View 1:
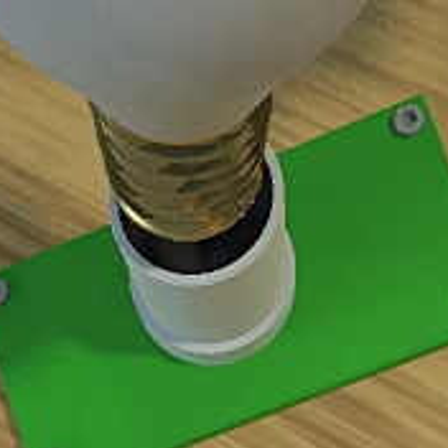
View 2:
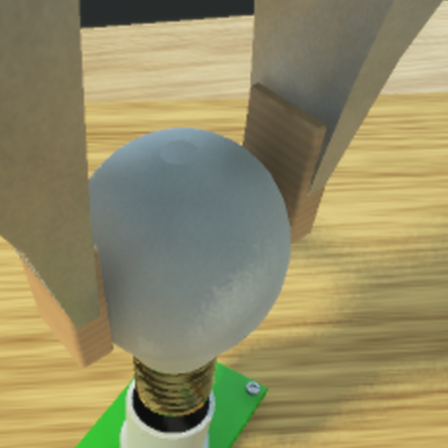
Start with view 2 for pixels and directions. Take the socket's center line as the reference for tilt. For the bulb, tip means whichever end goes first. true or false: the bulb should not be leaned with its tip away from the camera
true
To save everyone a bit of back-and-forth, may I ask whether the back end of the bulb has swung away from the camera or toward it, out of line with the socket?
Toward
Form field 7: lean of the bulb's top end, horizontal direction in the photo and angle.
Left, 4°
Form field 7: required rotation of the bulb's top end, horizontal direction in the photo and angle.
Right, 4°
